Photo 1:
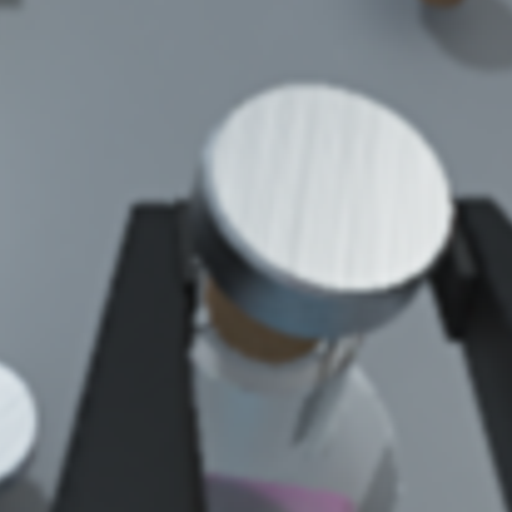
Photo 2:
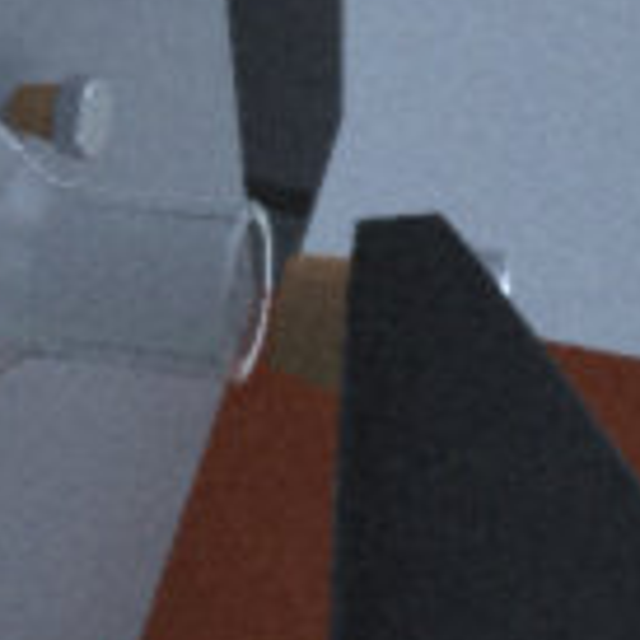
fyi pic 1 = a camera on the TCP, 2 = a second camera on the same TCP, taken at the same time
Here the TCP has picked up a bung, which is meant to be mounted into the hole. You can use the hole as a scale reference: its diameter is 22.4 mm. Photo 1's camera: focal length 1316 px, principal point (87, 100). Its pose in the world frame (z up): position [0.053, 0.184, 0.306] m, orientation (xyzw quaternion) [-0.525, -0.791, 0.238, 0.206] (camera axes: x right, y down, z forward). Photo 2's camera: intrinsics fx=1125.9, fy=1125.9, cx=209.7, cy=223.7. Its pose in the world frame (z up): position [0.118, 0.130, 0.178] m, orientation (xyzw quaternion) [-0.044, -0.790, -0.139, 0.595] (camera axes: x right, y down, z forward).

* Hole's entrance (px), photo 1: (266, 301)
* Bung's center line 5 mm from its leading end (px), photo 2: (314, 316)
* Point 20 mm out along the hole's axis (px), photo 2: (377, 306)
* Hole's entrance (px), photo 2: (248, 292)
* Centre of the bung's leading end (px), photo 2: (281, 309)
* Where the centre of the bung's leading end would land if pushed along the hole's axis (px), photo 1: (261, 329)
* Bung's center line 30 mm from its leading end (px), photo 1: (330, 184)

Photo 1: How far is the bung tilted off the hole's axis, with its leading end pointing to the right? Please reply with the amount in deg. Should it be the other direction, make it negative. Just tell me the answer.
-9

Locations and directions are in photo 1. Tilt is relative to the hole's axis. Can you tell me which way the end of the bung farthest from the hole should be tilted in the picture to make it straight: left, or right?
Left
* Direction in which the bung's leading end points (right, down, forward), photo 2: [-0.96, -0.21, 0.20]
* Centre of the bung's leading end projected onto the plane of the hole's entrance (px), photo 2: (240, 304)

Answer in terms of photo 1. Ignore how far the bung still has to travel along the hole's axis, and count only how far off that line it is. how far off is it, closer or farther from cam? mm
closer, 4.5 mm
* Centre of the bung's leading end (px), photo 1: (266, 306)

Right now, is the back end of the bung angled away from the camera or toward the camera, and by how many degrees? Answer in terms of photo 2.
Away from the camera, 6 degrees

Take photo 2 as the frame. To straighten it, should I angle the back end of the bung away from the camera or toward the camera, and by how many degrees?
Toward the camera, 6 degrees
